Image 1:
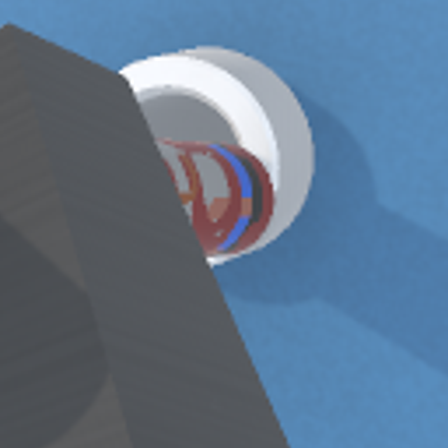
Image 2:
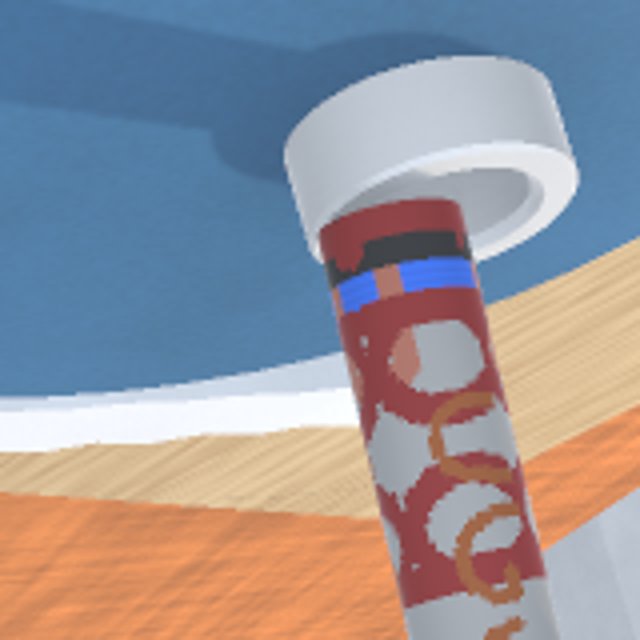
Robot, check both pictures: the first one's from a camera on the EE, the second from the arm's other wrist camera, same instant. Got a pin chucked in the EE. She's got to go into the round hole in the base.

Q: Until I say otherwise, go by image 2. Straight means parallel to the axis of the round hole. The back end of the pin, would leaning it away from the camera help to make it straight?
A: No
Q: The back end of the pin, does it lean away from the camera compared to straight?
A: Yes
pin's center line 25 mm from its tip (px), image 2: (477, 604)
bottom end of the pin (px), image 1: (218, 199)
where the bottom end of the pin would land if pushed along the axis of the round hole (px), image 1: (223, 198)
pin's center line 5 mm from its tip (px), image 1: (189, 199)
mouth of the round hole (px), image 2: (446, 218)
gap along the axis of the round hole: 0.001 m
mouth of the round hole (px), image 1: (169, 164)
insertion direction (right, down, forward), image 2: [-0.30, -0.93, 0.21]
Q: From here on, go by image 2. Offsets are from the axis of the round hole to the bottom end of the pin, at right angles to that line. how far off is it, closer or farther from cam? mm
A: closer, 4 mm
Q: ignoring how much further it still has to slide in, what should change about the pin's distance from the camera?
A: make it farther
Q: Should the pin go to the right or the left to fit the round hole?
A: It should go to the right.
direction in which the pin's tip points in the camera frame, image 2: [-0.23, -0.97, 0.07]
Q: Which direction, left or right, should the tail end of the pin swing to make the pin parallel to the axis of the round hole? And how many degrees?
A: right, 4°
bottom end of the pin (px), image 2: (389, 222)
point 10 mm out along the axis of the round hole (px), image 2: (489, 356)
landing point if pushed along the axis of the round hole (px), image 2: (385, 209)
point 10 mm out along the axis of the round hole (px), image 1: (107, 182)
